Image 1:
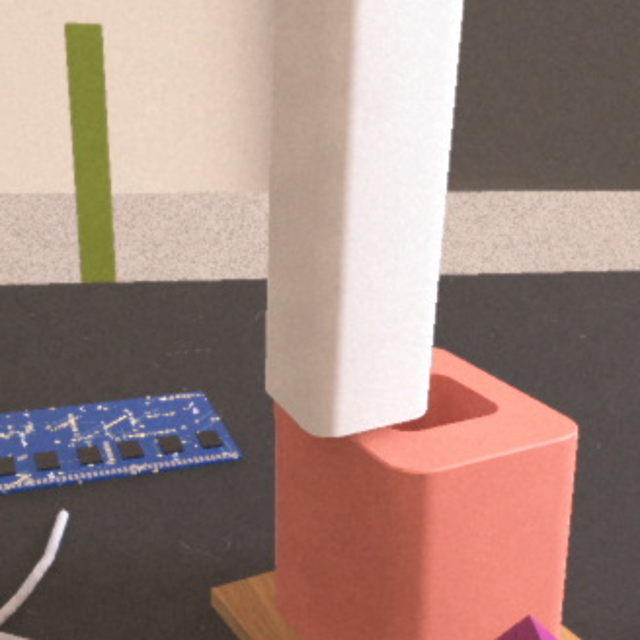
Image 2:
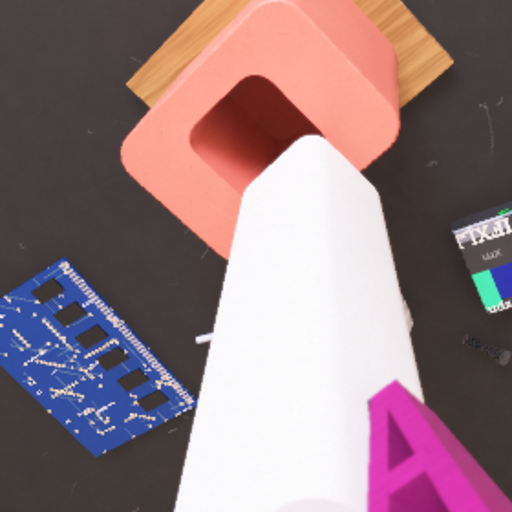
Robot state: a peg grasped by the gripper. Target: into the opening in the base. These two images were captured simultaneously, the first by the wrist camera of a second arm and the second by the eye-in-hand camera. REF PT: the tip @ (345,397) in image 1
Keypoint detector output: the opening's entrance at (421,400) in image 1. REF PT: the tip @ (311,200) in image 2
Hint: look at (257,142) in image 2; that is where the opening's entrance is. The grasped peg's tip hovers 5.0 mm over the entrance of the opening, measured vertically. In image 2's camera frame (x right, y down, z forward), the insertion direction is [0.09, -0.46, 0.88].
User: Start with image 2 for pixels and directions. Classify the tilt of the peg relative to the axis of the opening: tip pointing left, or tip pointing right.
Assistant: Left

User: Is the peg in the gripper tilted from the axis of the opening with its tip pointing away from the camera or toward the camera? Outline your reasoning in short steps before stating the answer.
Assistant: If it were straight, the peg would be seen about 27° from end-on
It's seen about 23° from end-on
Its tail end leans 27 - 23 = 4° toward the camera, so its tip points away from the camera
Final answer: Away

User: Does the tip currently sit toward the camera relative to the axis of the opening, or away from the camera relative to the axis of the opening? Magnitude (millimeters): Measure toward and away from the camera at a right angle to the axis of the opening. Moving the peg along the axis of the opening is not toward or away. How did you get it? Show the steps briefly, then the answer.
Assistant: Image 2: tip at (311,200), opening at (257,142)
Image 1: tip at (345,397), opening at (421,400)
Let g be the gap along the axis, d the offset away from image 2's camera, and s the offset to the right in image 2
s ≈ 19.0 mm
In image 2 it looks 9.1 mm out along the axis: 0.4 g + 0.91 d - 0.1 s = 9.1
In image 1 it looks 0.0 mm out along the axis: 0.93 g + 0.17 d - 0.34 s = 0.0
Solving: g = 5.2 mm, d = 9.8 mm
Final answer: Away, 9.8 mm

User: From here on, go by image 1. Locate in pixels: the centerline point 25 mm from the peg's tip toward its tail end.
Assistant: (350,298)

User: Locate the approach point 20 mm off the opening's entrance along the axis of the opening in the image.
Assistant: (424,322)

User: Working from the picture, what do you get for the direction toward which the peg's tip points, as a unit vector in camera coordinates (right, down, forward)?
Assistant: [-0.09, 0.90, 0.42]

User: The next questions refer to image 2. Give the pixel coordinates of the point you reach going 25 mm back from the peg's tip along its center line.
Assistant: (311,239)

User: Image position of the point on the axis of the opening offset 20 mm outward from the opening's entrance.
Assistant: (245,171)

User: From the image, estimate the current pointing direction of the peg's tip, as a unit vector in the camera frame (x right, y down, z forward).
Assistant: [0.00, -0.41, 0.91]

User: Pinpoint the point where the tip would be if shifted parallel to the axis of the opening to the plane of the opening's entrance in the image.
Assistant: (312,193)

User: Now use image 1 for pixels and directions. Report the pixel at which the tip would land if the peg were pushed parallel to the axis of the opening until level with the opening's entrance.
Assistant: (344,417)
